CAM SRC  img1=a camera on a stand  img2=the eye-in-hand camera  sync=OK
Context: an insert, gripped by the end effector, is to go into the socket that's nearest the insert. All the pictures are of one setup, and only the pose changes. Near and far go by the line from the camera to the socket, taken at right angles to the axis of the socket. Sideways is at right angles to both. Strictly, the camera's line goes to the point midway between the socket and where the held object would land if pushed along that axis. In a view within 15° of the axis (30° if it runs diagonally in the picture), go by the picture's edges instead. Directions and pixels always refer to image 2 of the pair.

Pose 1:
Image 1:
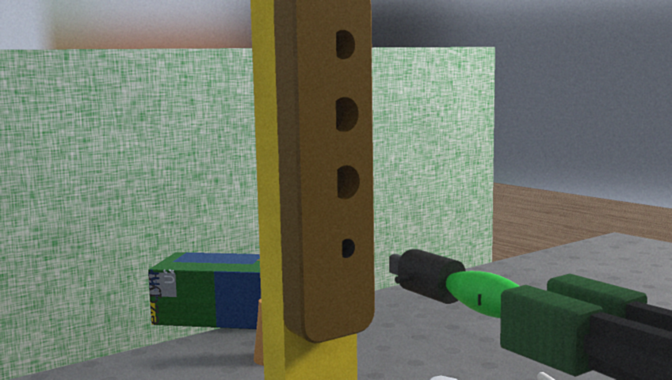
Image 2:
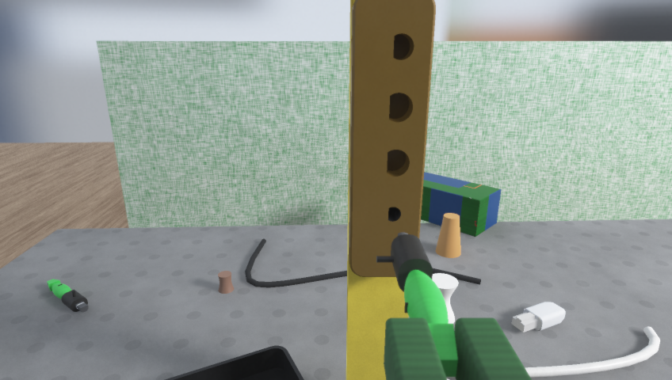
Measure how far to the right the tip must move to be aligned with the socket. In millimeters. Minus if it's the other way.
0
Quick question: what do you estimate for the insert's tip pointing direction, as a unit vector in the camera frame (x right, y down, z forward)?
[0.00, -0.32, 0.95]

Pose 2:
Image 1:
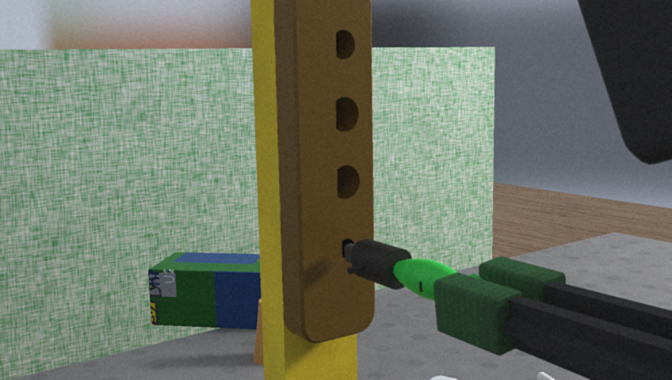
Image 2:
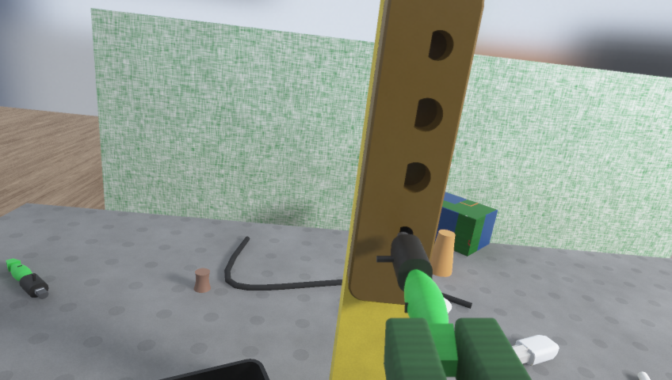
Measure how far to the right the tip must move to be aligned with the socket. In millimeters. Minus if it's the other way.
2
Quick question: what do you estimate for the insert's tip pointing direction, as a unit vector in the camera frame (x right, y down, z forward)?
[0.00, -0.33, 0.95]

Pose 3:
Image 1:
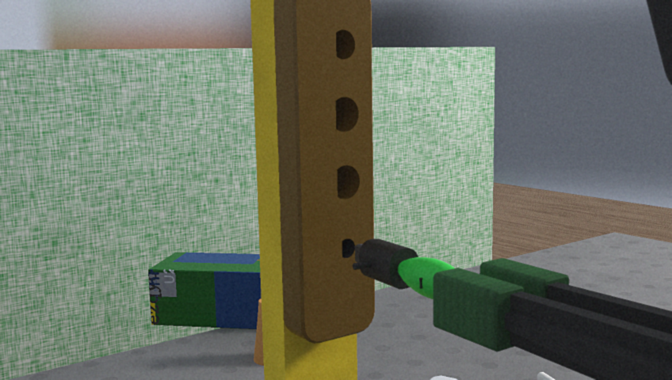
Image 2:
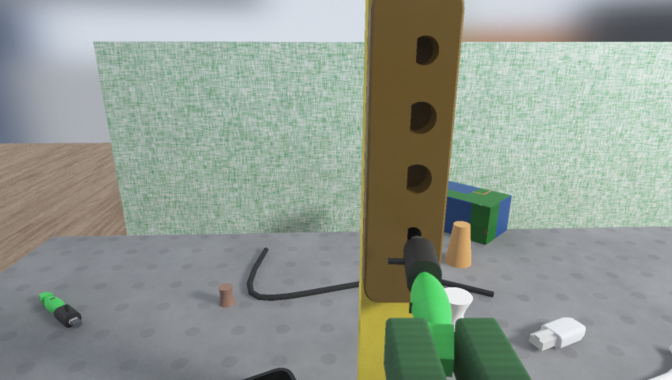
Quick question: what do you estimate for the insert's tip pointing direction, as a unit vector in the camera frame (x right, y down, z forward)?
[0.09, -0.30, 0.95]
